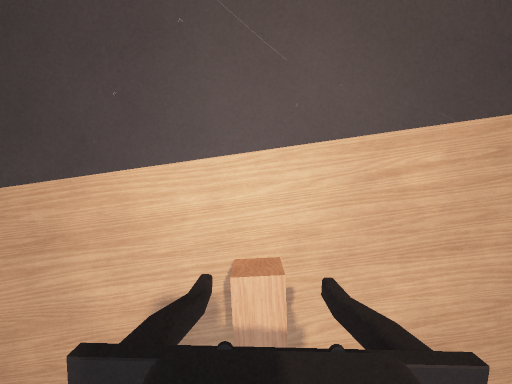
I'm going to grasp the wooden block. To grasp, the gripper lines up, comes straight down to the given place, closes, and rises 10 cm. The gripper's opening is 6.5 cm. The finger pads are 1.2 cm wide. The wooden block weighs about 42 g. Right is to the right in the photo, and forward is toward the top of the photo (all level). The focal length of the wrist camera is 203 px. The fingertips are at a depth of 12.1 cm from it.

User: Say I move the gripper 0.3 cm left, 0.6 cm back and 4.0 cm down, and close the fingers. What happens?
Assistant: It's held firmly, and lifts cleanly.
